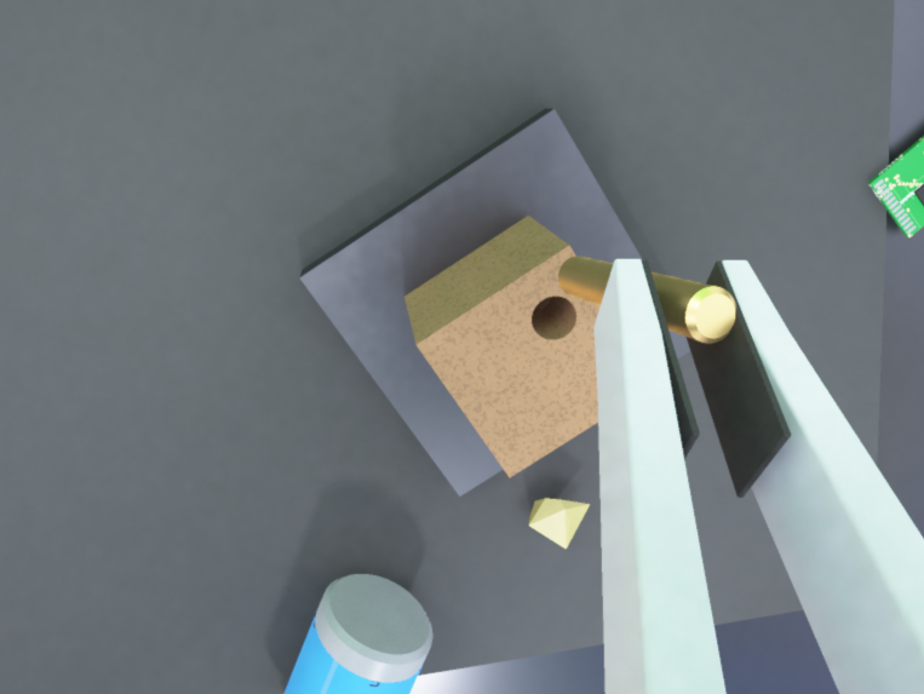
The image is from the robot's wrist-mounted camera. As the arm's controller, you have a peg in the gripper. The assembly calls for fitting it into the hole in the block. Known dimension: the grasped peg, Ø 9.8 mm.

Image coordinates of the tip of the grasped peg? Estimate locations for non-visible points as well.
[575, 275]
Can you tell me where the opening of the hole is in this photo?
[554, 318]
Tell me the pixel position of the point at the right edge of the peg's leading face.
[589, 274]
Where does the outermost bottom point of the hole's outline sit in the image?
[553, 340]
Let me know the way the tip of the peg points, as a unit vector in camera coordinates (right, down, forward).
[-0.22, -0.10, 0.97]
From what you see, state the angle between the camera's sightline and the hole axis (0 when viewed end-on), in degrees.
24
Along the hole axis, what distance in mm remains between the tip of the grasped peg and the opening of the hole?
14.2 mm
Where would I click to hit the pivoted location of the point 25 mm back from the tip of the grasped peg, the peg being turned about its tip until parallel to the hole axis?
[611, 306]
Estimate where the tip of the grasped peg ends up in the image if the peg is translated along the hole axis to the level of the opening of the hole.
[558, 261]
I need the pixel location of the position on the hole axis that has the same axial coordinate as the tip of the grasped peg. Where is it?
[570, 336]
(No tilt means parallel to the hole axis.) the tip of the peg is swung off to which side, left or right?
left
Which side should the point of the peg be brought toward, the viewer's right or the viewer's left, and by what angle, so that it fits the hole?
The viewer's right, 8°
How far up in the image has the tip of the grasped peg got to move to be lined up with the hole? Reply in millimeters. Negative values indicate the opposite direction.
-15.5
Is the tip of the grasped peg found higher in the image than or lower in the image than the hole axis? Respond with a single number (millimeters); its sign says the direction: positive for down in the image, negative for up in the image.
-15.5
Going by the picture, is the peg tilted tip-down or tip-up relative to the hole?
tip-down
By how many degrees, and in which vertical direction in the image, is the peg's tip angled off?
7° down
